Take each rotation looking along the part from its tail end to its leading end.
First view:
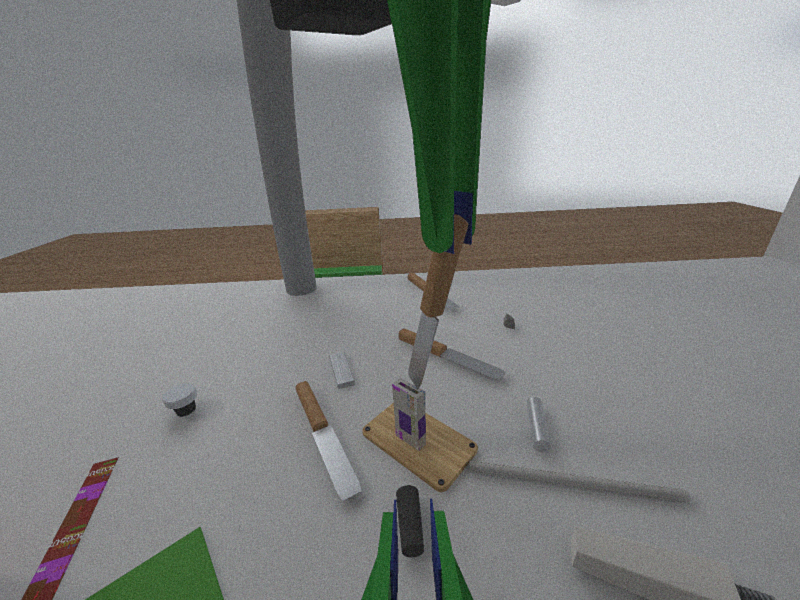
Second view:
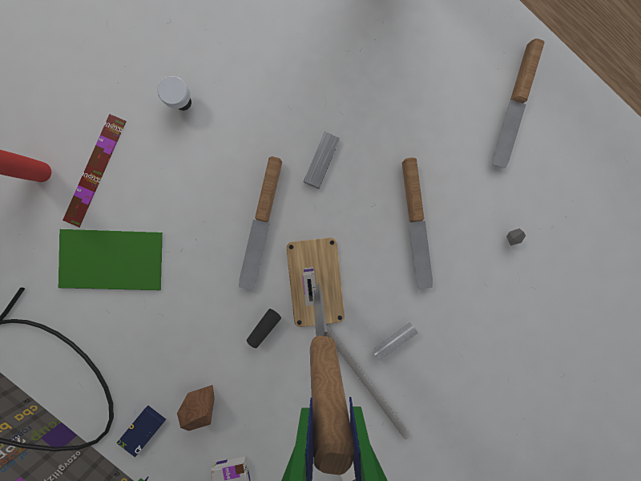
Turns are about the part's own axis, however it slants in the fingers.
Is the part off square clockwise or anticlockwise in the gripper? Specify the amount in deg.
clockwise, 16°
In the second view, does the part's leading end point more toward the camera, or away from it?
away
